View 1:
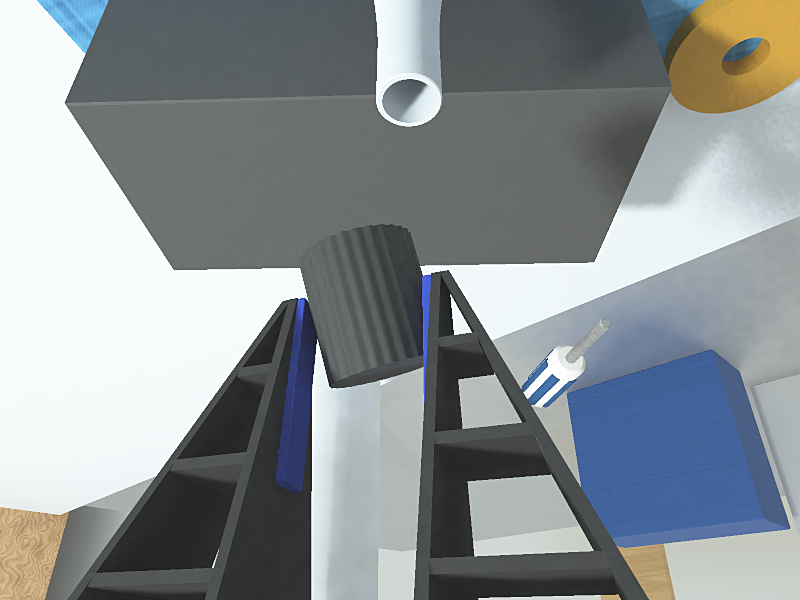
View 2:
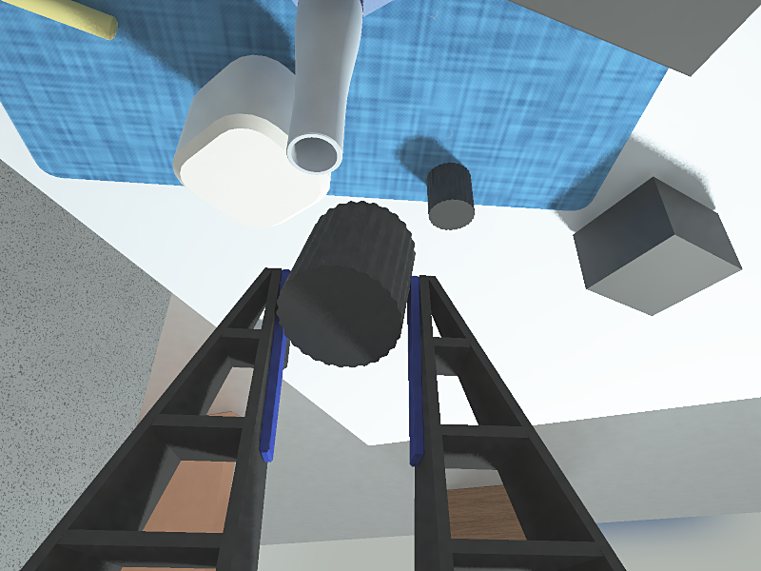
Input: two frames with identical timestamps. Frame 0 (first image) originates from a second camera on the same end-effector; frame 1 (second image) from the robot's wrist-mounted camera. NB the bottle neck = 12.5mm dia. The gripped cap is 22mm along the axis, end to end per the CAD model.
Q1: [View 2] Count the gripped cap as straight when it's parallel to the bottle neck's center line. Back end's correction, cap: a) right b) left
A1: a
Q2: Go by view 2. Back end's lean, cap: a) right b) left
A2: b
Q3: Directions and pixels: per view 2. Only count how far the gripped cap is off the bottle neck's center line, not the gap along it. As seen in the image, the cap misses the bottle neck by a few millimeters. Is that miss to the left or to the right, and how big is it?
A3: To the right, 11.2 mm
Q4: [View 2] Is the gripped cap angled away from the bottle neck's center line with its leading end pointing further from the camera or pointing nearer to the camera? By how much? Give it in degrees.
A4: 21° further
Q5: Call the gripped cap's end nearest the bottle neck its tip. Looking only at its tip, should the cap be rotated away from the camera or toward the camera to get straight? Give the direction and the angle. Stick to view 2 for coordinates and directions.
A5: Toward the camera, 21°
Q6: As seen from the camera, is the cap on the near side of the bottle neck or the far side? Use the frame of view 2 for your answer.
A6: near
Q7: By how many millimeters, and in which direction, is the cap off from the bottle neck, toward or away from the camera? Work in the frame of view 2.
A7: 4.5 mm toward the camera
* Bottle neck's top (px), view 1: (409, 101)
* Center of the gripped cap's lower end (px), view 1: (355, 249)
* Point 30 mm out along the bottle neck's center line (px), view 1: (410, 228)
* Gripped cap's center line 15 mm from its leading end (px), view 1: (377, 331)
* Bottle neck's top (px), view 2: (314, 155)
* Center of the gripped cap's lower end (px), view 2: (362, 249)
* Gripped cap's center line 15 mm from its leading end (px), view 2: (347, 294)
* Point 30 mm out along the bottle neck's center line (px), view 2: (302, 263)
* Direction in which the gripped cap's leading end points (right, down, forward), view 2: [0.14, -0.55, 0.82]
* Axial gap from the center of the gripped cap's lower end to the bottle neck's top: 28.8 mm
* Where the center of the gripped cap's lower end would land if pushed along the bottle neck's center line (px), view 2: (366, 144)
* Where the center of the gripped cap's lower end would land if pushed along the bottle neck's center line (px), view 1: (361, 131)
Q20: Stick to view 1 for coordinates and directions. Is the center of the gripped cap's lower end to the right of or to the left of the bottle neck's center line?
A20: Left
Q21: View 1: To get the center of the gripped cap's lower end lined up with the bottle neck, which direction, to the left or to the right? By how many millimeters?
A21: 9.2 mm right
